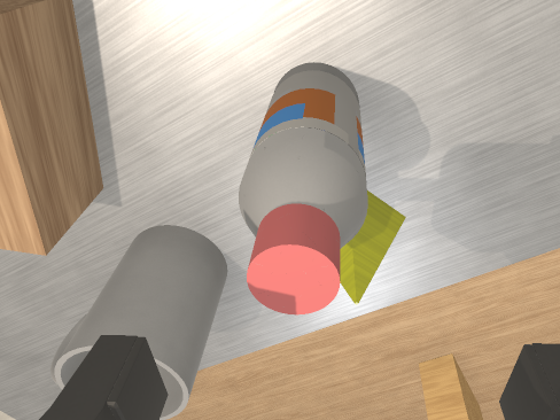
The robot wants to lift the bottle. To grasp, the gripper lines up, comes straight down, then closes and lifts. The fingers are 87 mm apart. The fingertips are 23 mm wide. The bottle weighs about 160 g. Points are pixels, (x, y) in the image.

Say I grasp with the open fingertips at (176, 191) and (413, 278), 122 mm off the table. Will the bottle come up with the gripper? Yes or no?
Yes
